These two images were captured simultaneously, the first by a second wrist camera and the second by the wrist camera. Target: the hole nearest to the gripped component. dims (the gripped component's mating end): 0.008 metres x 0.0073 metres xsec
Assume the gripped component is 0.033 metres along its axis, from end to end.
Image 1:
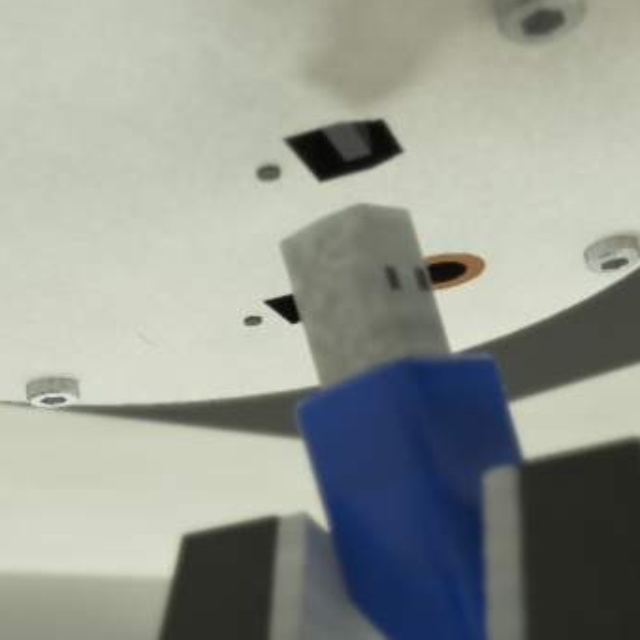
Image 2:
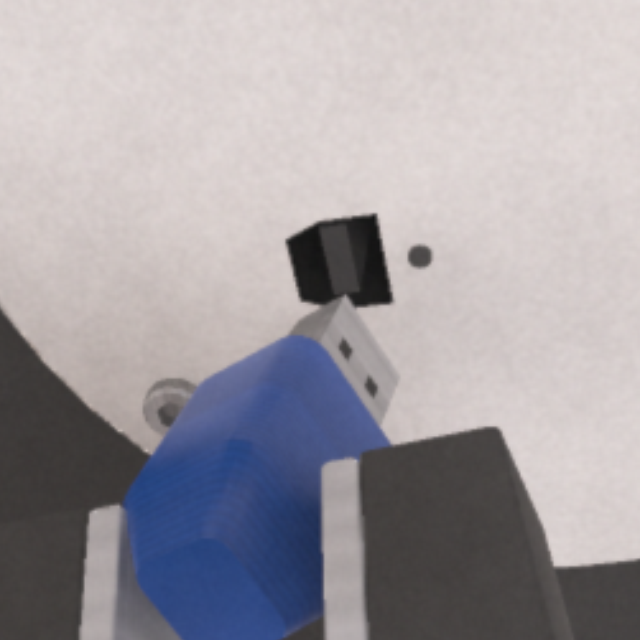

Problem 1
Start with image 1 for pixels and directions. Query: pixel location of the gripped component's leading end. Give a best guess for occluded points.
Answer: (348, 224)

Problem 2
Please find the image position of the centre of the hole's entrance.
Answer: (347, 149)

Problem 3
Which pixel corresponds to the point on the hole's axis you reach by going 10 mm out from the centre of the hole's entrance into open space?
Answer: (366, 268)

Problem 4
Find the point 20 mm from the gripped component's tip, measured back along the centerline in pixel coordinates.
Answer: (425, 482)

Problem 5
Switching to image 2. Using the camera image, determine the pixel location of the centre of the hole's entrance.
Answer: (338, 265)

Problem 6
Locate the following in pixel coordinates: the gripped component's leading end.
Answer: (335, 354)

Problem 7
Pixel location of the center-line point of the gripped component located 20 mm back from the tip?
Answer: (268, 488)

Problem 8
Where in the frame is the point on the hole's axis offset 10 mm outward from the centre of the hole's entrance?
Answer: (325, 333)

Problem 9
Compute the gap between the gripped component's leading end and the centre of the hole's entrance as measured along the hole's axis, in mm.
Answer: 7.8

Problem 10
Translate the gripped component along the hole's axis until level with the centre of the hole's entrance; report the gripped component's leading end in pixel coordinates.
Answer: (345, 301)

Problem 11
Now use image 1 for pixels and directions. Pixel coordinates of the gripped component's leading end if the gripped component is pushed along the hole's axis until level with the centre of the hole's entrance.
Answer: (333, 128)

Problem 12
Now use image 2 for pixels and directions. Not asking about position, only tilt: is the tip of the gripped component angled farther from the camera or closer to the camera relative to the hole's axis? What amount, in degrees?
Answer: 6° farther

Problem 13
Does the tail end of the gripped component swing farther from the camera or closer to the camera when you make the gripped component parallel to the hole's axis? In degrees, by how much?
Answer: 6° farther

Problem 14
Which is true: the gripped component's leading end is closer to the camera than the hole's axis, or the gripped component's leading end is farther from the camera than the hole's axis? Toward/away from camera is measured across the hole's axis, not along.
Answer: farther

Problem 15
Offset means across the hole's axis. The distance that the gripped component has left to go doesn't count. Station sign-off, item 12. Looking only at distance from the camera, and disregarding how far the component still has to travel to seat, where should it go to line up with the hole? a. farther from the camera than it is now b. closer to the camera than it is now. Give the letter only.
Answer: b

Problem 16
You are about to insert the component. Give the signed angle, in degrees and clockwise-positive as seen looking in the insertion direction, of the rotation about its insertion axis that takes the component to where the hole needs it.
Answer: +24°

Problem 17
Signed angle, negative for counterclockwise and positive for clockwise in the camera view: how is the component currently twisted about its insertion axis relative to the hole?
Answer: -24°

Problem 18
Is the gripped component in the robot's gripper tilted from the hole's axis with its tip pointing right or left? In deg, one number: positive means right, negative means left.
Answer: 8

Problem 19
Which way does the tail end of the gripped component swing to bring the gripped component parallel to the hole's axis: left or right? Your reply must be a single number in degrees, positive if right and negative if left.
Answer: 8
